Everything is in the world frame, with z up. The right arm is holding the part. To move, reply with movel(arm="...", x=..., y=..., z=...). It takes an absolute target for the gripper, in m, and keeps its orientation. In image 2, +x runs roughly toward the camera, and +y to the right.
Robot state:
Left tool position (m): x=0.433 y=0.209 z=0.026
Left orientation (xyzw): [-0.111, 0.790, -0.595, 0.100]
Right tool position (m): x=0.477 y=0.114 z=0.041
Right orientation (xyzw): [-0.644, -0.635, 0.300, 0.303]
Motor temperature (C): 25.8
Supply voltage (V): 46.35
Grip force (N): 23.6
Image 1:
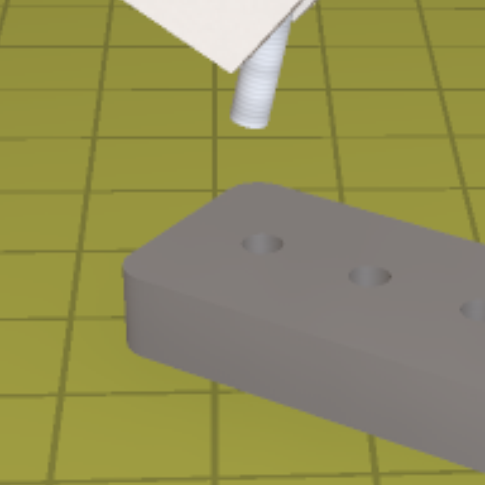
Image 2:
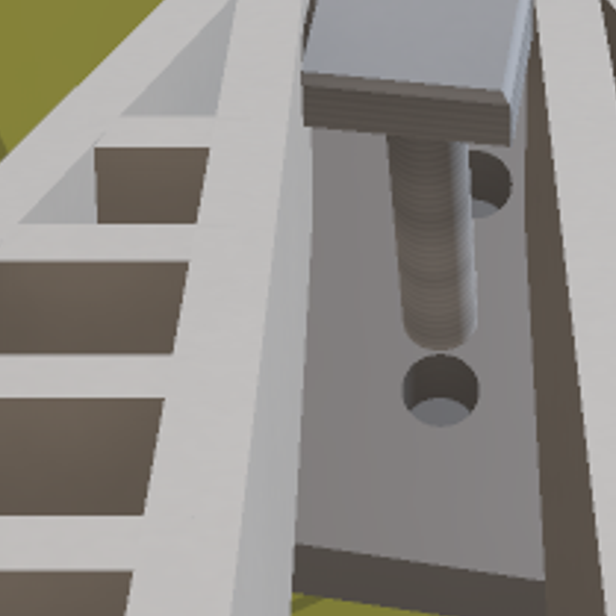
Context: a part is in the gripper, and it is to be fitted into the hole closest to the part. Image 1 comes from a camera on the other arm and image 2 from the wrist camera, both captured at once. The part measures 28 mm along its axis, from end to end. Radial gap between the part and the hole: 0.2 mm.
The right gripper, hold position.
movel(arm="right", x=0.477, y=0.114, z=0.041)
